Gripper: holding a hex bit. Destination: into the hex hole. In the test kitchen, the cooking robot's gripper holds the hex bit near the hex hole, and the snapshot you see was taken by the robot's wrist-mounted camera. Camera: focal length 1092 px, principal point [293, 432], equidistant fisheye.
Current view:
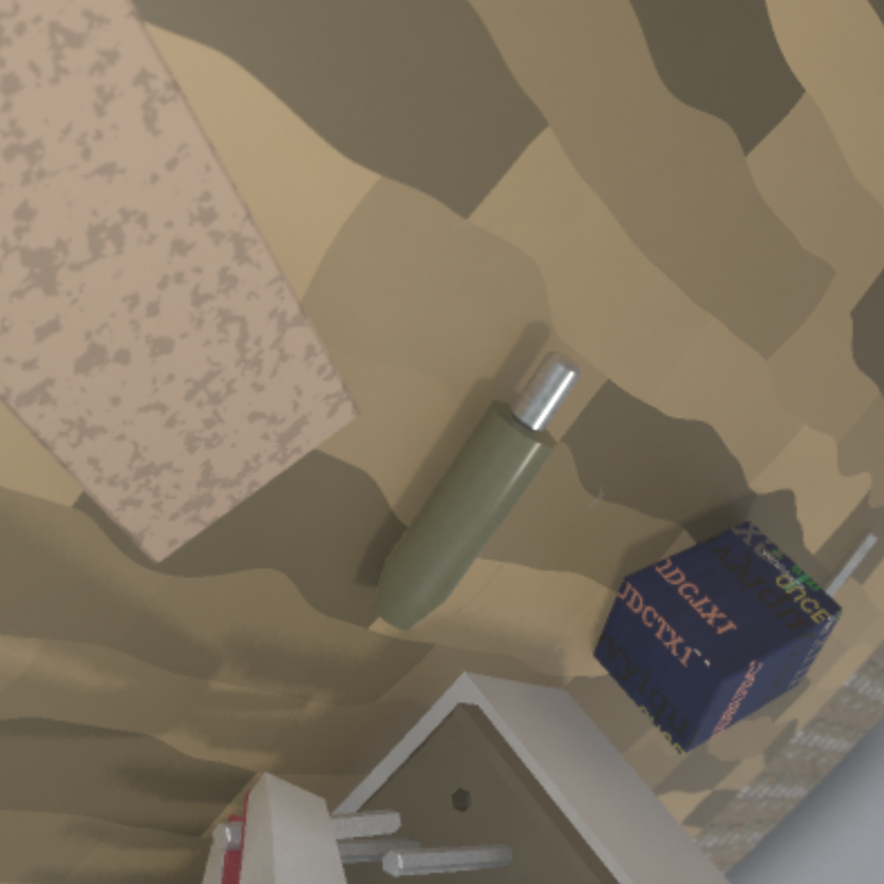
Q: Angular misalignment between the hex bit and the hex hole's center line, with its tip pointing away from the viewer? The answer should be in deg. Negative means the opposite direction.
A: -4.0
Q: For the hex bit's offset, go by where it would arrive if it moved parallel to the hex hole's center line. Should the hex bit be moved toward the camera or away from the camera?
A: toward the camera
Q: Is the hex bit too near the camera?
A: No
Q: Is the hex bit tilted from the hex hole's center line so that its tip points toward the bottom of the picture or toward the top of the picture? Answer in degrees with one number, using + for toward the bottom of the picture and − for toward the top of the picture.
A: -4.0
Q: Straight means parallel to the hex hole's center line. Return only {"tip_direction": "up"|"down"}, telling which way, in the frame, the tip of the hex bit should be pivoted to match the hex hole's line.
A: {"tip_direction": "down"}
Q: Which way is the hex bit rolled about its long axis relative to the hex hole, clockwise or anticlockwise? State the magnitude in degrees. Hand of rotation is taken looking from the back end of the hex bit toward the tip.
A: Can't tell exactly from this view: somewhere between 9.0° clockwise and 19.0° anticlockwise. A closer look or another angle would help.
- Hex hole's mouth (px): [461, 800]
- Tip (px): [393, 820]
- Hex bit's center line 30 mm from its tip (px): [255, 833]
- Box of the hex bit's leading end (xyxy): [384, 809, 401, 832]
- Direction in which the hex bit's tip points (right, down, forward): [0.71, 0.19, 0.68]
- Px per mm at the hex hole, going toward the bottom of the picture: 5.7
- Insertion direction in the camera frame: [0.65, 0.27, 0.71]
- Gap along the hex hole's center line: 18.2 mm
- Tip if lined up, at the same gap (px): [400, 799]
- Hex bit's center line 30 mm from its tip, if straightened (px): [266, 819]
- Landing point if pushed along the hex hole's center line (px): [454, 820]
